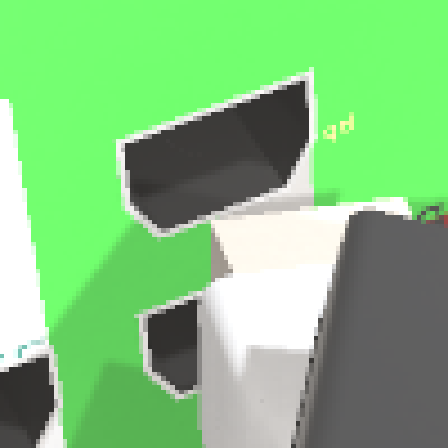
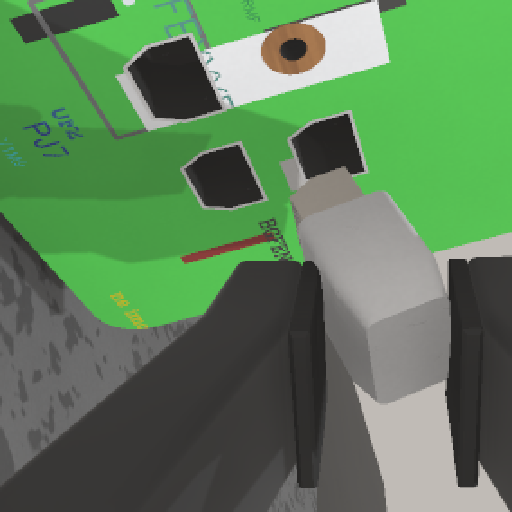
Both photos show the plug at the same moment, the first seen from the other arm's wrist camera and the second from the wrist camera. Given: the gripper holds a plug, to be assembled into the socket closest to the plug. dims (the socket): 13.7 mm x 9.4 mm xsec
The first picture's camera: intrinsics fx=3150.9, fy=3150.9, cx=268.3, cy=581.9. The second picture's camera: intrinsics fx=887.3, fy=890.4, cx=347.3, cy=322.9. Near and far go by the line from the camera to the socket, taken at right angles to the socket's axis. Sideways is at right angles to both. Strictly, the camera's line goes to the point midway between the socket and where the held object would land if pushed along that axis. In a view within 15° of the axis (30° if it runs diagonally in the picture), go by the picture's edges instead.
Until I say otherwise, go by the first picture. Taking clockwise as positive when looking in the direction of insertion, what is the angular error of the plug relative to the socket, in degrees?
8.0°
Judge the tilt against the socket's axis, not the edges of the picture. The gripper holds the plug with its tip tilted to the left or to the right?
The tip is tilted to the right.
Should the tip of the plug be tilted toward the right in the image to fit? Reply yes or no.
no
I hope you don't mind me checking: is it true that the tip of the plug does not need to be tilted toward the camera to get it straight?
No
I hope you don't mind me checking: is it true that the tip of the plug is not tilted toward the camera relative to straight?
Yes
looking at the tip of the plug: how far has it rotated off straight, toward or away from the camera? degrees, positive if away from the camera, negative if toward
+17.5°
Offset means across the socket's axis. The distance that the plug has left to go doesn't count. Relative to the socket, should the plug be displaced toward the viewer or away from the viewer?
Toward the viewer
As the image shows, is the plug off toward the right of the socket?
Yes
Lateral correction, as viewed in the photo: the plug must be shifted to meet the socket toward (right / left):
Left
